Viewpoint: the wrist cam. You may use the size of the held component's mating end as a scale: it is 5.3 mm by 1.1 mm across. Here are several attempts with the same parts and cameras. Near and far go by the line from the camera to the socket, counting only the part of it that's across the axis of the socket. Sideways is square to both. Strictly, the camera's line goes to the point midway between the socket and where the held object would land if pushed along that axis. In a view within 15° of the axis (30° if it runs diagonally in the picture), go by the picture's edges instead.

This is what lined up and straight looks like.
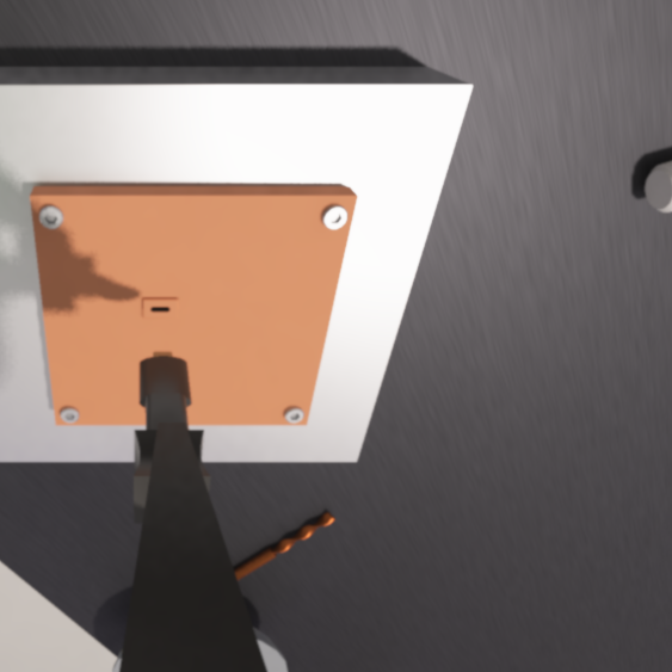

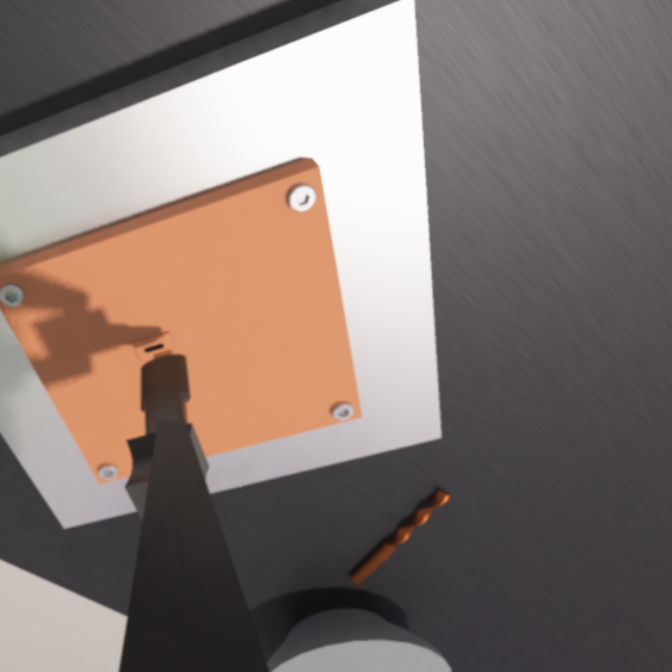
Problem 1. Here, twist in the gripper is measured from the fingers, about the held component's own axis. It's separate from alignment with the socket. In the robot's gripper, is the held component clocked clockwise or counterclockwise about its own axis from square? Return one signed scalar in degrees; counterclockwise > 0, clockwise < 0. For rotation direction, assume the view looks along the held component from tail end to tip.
20

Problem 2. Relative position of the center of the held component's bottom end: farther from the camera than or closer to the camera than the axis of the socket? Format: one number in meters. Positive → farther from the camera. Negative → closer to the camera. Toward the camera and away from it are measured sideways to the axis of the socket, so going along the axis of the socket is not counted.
-0.003

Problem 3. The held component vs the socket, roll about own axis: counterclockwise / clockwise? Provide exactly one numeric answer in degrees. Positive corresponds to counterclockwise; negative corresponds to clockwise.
0

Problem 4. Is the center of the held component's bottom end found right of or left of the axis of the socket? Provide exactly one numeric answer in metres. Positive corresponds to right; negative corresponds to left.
0.002

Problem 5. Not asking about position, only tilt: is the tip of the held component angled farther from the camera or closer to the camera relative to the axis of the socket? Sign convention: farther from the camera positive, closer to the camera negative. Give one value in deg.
0
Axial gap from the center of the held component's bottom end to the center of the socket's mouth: 0.007 m

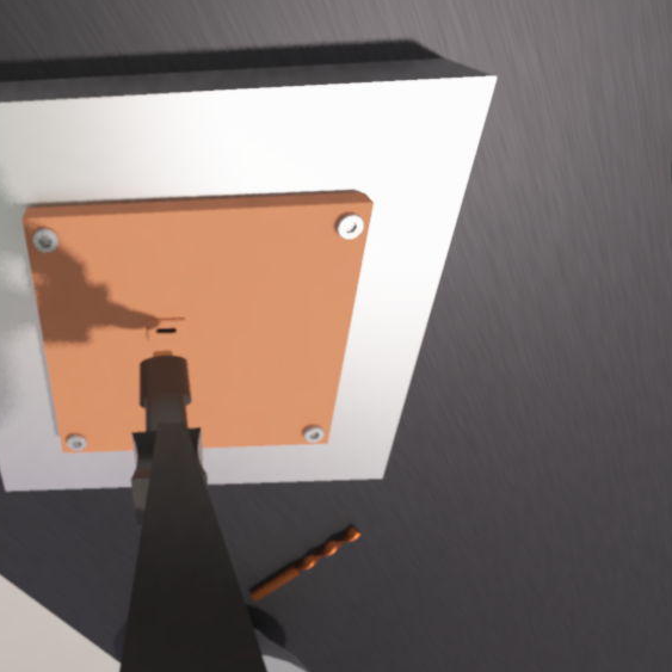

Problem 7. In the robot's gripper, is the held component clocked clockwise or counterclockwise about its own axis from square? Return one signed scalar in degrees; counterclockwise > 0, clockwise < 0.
5

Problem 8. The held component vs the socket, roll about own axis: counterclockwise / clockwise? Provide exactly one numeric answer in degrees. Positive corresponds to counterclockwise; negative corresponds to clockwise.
3

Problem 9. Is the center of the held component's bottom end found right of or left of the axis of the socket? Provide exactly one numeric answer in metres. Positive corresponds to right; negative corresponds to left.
-0.001

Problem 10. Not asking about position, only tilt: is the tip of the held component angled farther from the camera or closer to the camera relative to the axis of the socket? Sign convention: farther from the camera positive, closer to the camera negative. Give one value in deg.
0
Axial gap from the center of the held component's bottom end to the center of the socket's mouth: 0.011 m

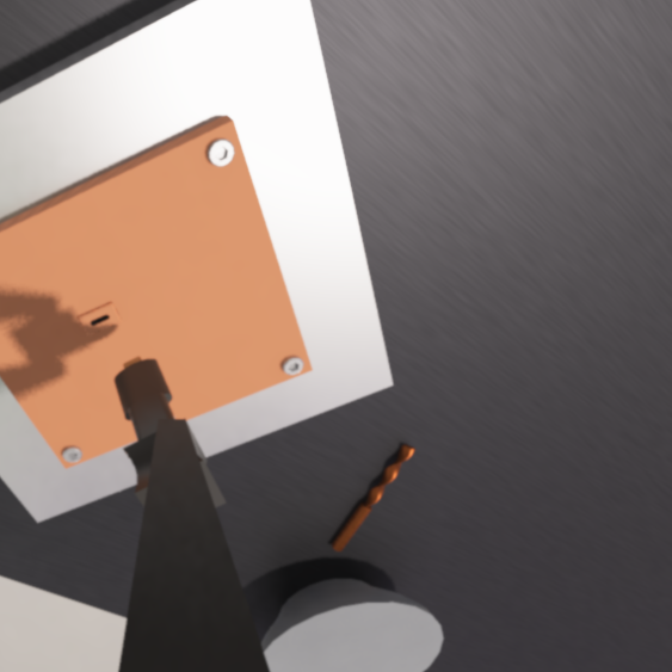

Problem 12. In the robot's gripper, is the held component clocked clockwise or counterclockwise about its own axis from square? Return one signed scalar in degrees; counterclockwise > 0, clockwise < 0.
24

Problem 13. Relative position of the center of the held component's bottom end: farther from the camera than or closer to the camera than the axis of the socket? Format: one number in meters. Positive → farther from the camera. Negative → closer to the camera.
0.005

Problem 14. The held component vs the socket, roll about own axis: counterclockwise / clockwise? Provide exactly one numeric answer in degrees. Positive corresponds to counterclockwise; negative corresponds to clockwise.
1

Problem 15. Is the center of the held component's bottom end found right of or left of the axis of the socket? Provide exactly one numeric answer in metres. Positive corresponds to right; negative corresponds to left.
0.007

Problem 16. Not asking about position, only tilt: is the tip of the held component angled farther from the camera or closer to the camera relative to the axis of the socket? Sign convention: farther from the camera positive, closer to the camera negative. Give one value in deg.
0
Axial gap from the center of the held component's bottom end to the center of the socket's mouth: 0.016 m

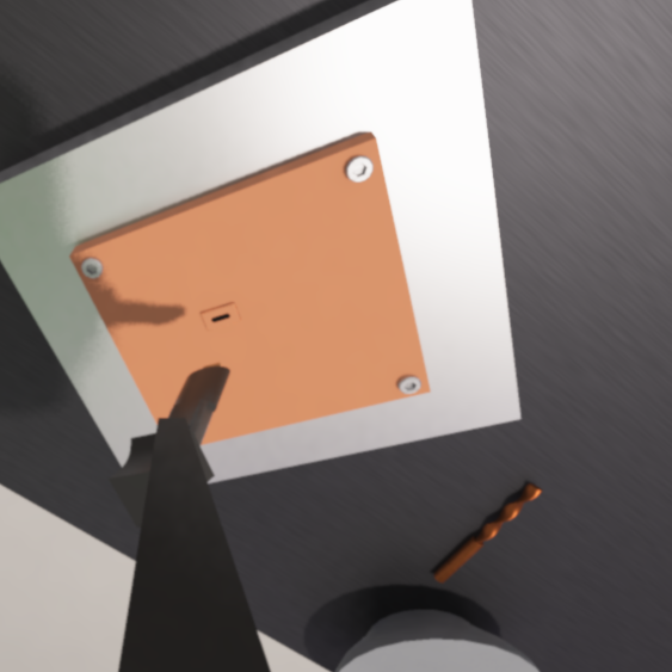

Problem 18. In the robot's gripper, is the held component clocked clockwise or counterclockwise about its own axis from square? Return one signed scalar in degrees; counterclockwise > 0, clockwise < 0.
28

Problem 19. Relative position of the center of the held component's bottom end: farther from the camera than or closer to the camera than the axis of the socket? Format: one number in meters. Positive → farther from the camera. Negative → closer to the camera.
0.000

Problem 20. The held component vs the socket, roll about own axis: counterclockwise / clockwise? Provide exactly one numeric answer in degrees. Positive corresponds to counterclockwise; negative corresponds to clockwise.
3

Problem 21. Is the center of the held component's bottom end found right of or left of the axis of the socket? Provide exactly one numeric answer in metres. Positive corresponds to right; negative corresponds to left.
-0.001

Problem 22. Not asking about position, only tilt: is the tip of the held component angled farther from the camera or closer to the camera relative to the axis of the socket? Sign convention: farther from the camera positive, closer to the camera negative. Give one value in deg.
1
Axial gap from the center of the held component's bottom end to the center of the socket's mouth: 0.026 m

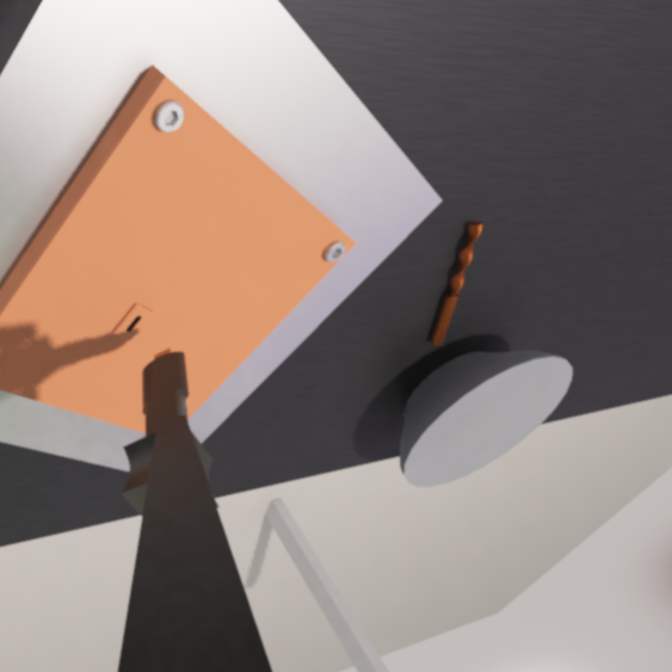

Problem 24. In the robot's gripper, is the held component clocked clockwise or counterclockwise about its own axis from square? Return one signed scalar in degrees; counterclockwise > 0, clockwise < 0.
32

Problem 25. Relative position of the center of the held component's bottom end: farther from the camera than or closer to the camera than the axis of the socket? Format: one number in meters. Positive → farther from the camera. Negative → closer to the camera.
0.004

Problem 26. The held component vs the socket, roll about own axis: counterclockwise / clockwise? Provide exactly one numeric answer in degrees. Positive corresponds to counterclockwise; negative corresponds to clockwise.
-20

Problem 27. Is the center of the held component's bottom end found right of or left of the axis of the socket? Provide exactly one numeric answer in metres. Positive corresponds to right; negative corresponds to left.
0.003

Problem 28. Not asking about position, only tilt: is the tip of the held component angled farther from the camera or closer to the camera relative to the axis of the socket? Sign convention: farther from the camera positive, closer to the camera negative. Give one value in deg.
16
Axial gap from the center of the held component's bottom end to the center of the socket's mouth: 0.011 m

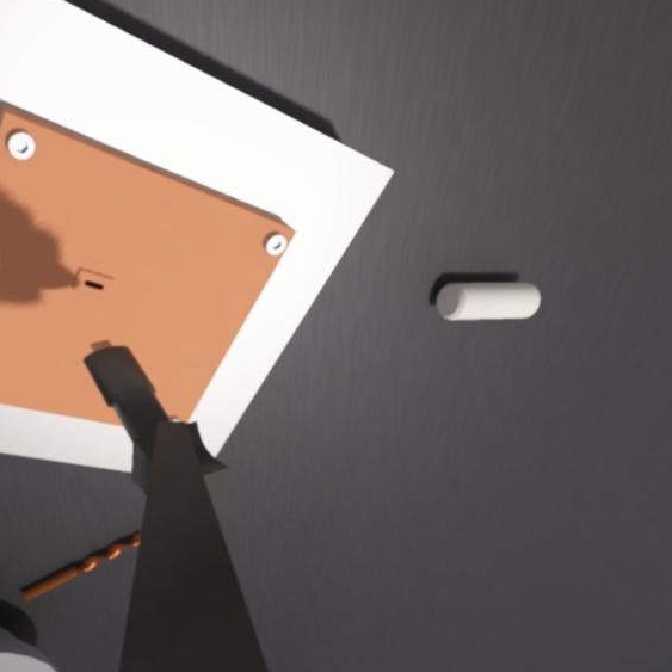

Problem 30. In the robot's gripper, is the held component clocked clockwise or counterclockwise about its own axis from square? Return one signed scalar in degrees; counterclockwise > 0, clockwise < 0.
0

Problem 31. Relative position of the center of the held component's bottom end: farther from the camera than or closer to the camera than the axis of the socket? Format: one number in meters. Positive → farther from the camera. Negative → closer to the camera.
0.005

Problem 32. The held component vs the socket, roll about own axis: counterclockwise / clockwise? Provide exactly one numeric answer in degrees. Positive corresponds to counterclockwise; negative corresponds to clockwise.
25

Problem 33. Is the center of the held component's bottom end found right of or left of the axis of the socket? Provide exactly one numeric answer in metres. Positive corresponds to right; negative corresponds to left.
-0.005

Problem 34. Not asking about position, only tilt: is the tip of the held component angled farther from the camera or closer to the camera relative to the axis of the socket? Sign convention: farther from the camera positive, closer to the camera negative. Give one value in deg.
-9
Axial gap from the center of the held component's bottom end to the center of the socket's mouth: 0.021 m

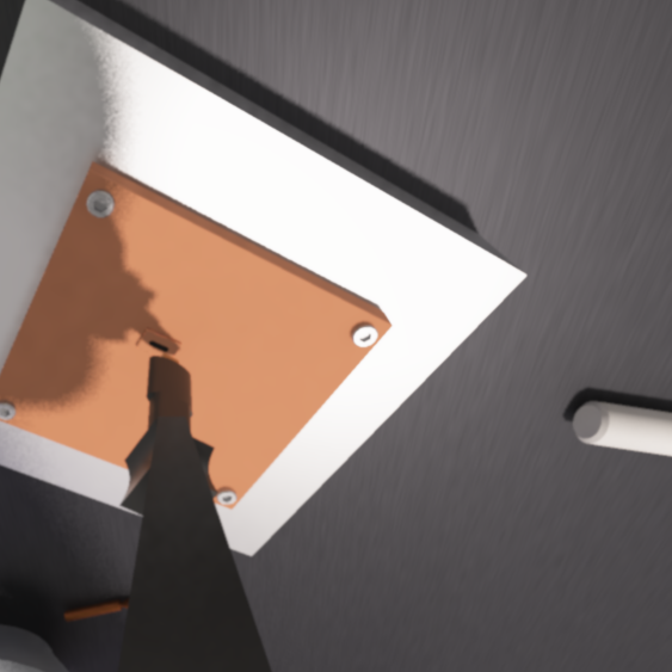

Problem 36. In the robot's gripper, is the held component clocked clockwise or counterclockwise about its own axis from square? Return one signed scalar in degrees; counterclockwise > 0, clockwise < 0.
-30

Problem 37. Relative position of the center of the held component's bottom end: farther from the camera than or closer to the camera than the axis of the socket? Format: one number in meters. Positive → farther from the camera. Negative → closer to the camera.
0.002

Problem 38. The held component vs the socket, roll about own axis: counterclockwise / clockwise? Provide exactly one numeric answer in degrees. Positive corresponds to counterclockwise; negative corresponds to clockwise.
-3

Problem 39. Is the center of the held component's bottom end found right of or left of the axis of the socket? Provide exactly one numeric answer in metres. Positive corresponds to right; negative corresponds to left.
0.003

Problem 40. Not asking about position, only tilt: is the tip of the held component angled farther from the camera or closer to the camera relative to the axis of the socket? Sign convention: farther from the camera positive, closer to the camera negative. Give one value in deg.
1
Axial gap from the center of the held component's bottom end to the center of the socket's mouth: 0.003 m
